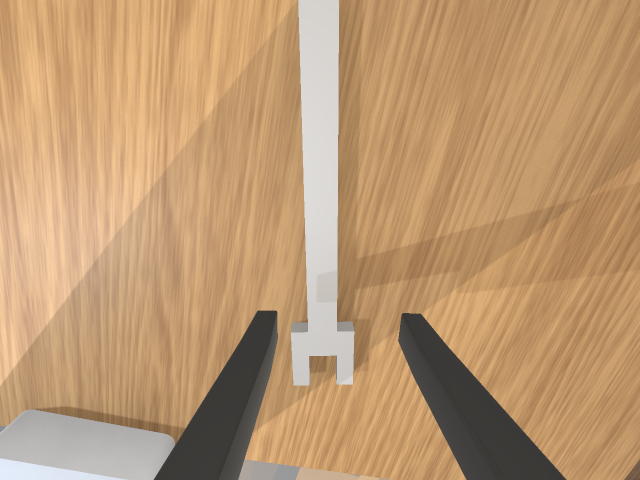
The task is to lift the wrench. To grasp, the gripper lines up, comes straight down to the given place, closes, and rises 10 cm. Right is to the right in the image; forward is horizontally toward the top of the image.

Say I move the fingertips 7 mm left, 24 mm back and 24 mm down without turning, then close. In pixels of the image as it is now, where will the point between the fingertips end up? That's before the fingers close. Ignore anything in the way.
[320, 339]

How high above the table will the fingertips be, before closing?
3 mm

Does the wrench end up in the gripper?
Yes.
